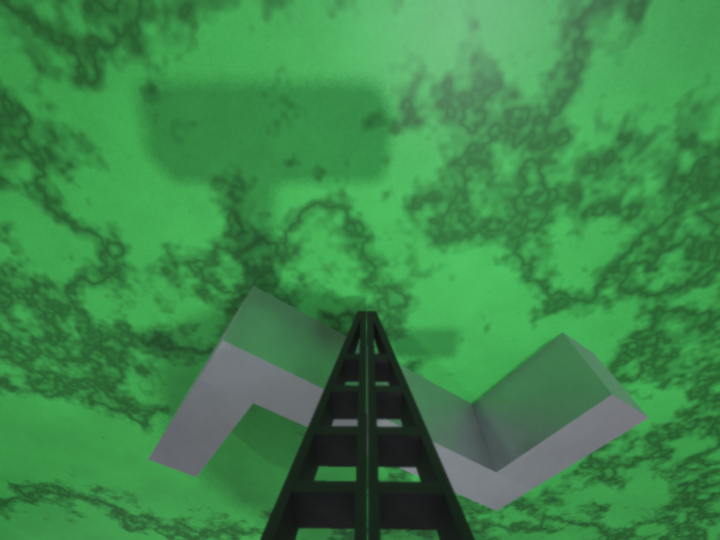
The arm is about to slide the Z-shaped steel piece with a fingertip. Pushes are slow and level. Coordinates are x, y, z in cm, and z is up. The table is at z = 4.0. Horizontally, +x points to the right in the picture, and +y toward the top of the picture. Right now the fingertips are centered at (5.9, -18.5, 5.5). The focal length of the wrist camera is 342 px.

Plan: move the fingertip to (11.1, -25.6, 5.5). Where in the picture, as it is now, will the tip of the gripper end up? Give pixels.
(478, 448)

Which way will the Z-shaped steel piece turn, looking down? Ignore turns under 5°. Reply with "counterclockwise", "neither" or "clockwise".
clockwise
